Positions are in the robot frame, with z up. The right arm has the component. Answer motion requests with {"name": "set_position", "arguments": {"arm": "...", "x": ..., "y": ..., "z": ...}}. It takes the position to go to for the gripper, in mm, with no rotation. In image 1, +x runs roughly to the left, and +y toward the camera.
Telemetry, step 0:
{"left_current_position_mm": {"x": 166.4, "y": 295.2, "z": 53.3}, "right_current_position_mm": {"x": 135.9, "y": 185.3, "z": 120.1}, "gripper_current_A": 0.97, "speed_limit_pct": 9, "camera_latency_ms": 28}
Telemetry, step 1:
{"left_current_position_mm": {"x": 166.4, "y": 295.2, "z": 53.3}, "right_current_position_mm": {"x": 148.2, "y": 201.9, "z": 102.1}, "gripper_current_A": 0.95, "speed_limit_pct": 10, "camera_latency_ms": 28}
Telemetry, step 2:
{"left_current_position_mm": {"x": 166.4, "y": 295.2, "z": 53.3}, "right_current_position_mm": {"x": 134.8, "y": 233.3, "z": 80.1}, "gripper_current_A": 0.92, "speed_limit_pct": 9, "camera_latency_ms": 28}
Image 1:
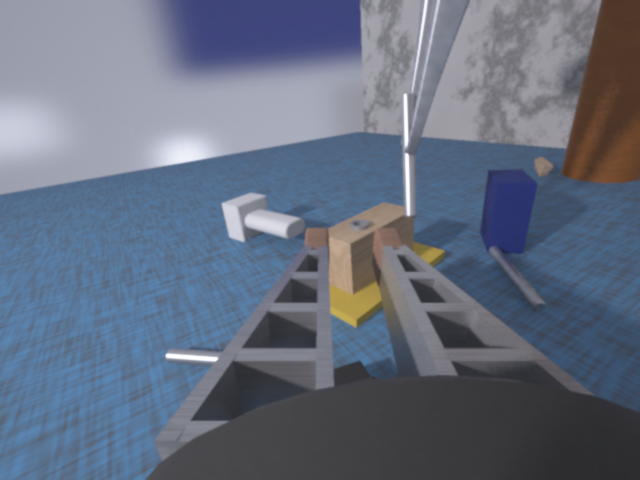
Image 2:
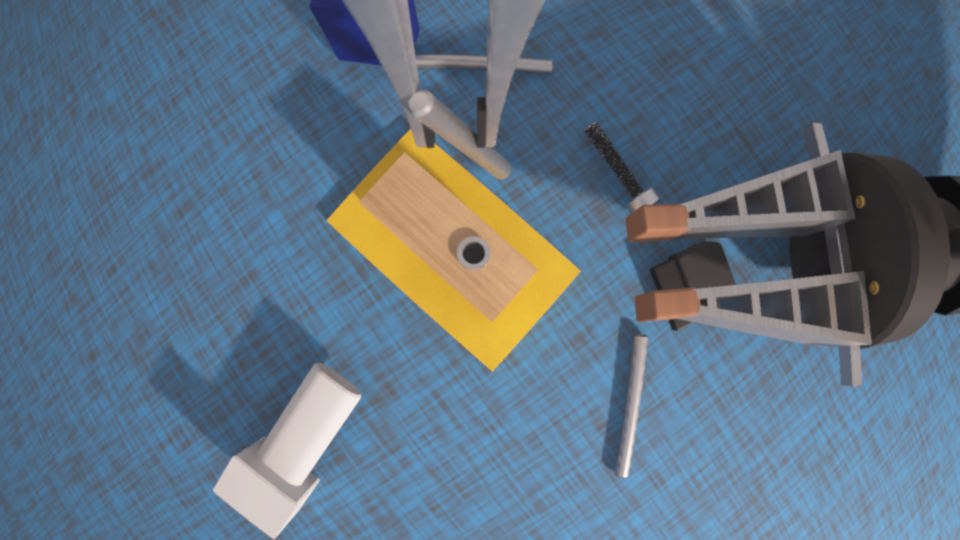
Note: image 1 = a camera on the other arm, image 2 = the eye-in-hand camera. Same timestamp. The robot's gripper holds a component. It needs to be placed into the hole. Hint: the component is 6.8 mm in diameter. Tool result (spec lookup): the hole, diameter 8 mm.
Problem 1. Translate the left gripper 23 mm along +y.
{"name": "set_position", "arguments": {"arm": "left", "x": 166.4, "y": 318.2, "z": 53.3}}
